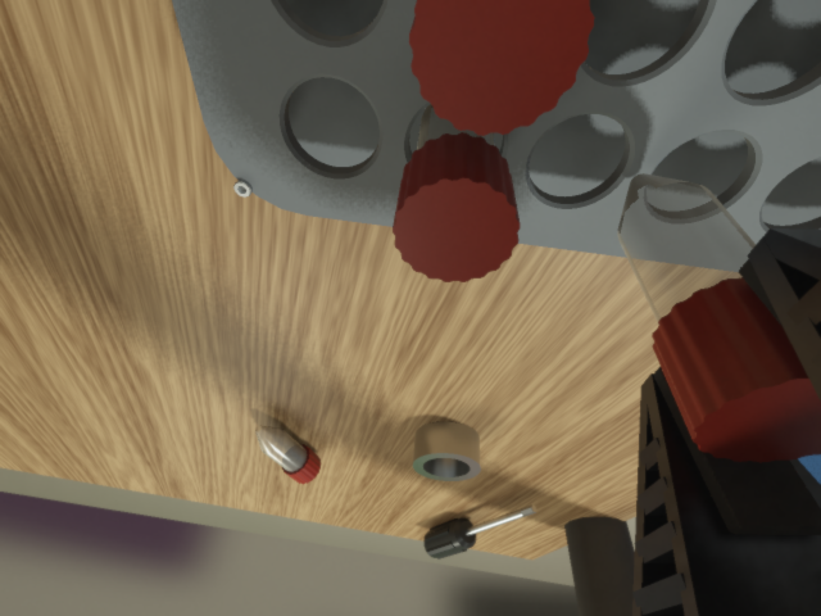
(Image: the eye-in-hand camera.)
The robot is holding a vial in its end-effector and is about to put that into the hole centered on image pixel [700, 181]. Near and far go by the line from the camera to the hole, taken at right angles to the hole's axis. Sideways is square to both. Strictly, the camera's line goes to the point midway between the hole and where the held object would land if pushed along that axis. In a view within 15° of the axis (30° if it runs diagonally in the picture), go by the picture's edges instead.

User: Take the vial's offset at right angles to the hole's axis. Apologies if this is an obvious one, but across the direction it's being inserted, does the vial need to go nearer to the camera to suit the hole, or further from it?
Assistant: further

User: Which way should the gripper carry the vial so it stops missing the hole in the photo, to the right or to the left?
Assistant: It should carry it to the right.

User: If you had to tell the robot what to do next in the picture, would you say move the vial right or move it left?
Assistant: I'd say move it right.
